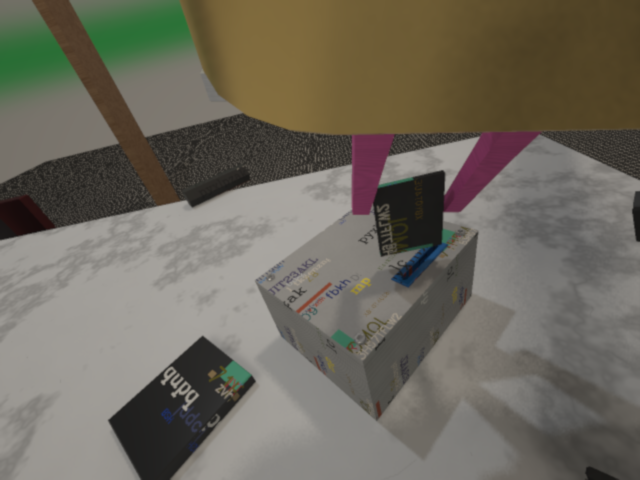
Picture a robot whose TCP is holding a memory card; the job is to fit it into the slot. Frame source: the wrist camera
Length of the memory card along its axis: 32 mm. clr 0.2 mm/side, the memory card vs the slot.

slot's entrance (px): [420, 260]
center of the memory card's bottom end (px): [410, 249]
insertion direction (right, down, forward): [0.21, 0.79, 0.57]
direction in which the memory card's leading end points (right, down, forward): [0.23, 0.74, 0.64]
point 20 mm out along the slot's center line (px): [419, 219]
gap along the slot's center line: 6.3 mm
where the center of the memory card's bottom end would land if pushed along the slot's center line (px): [410, 261]
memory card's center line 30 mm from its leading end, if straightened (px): [406, 180]
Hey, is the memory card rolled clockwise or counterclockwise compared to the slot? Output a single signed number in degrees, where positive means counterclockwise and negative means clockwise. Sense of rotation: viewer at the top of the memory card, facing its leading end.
-41
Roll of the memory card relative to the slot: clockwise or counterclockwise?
clockwise
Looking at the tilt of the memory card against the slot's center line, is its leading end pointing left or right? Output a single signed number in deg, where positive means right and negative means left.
0
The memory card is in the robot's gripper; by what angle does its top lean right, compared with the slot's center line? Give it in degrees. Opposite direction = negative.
0
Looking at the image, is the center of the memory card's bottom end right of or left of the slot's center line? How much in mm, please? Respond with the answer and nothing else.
left, 3.7 mm
